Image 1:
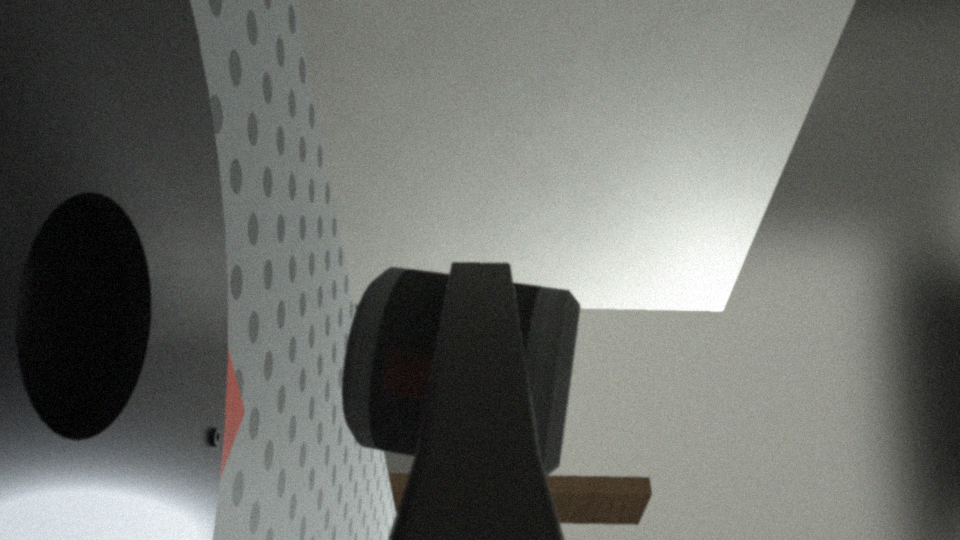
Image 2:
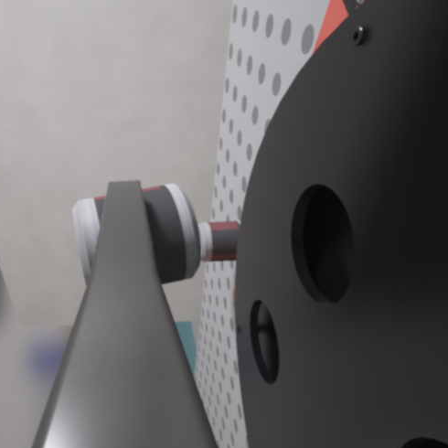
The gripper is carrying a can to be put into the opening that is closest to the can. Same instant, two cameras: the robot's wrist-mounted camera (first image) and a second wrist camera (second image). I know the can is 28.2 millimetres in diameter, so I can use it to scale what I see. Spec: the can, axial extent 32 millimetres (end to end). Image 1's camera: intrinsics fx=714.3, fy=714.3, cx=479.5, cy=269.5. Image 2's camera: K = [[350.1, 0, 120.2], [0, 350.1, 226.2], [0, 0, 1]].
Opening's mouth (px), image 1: [95, 314]
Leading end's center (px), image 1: [369, 354]
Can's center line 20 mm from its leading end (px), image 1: [494, 373]
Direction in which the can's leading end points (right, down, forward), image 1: [-0.98, -0.13, 0.15]
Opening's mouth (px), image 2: [317, 244]
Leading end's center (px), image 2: [186, 229]
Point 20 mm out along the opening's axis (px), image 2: [250, 247]
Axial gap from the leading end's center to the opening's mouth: 40 mm
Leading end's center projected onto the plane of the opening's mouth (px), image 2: [325, 223]
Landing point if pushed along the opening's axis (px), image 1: [114, 350]
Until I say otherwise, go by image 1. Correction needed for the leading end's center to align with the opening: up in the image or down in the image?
Up
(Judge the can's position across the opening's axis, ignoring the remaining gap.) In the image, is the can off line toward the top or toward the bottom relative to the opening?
Toward the bottom
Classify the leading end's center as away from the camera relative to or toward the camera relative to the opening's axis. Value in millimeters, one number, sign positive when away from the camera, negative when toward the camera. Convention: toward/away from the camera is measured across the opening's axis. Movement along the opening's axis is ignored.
6
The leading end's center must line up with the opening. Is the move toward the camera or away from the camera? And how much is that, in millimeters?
Toward, 6 mm
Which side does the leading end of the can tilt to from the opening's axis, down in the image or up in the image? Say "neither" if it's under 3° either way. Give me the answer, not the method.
Up
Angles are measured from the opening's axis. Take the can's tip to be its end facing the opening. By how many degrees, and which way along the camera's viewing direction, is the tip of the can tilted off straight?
8° away from the camera
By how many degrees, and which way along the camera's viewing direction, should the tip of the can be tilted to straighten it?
8° toward the camera
